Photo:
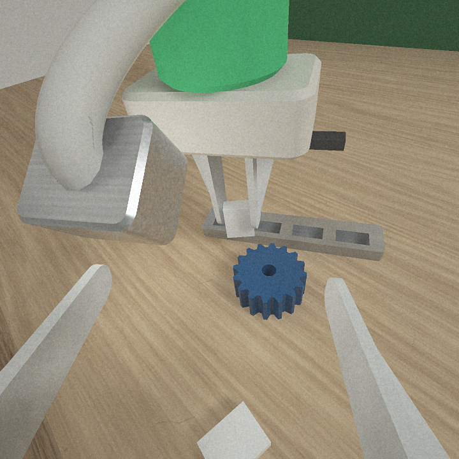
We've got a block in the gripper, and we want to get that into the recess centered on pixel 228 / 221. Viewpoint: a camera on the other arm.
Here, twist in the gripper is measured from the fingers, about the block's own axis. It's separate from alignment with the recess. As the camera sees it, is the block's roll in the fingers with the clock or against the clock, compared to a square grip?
against the clock

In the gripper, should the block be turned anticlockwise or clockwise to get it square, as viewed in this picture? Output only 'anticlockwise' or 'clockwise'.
clockwise

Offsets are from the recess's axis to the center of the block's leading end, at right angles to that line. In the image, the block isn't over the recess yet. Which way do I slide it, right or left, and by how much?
Left, 8.9 mm

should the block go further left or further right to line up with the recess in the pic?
further left

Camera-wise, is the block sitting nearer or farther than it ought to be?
nearer

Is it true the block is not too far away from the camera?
Yes

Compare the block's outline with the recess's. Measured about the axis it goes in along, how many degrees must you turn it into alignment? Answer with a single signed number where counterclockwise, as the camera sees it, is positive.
-16 degrees
